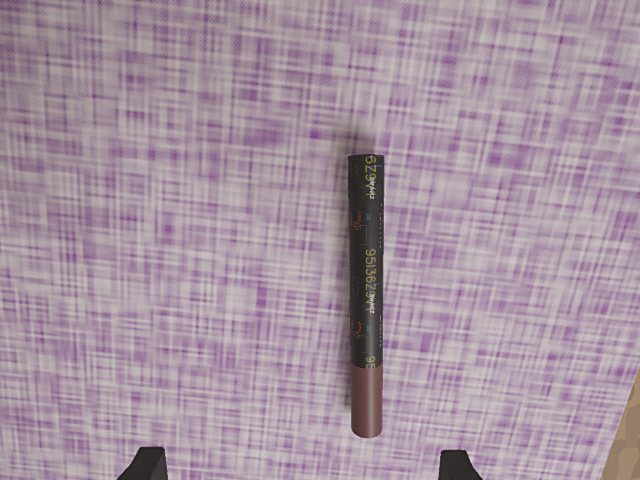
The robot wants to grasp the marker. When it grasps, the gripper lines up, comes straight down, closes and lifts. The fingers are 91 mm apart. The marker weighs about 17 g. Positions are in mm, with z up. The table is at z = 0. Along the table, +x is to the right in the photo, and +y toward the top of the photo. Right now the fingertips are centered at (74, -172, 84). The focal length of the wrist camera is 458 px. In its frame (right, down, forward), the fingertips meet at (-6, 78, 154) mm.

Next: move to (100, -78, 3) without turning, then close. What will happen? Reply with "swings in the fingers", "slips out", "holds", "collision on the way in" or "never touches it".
holds

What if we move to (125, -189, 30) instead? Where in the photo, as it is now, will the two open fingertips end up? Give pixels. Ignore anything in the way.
(321, 412) and (520, 414)

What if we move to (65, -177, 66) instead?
(162, 444) and (403, 447)
